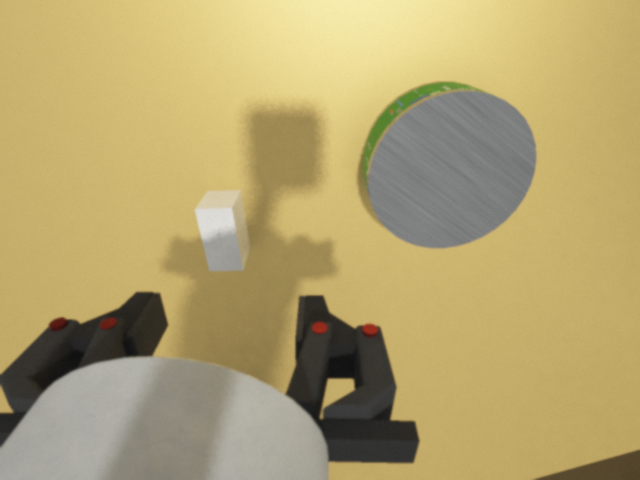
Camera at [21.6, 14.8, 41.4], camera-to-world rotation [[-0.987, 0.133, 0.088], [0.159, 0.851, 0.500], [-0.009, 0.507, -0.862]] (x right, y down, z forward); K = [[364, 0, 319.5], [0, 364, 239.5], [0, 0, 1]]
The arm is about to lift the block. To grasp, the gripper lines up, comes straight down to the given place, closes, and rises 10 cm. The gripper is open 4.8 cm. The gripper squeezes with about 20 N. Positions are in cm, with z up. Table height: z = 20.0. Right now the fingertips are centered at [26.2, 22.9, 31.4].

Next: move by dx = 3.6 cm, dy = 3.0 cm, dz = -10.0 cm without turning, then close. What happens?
It's held firmly, and lifts cleanly.
